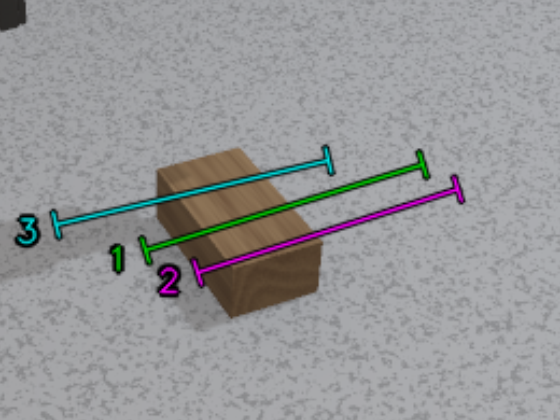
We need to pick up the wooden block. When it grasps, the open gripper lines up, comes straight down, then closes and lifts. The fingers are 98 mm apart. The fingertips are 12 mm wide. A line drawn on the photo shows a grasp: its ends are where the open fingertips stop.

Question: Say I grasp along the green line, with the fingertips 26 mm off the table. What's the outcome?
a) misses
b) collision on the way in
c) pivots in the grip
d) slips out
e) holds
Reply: a
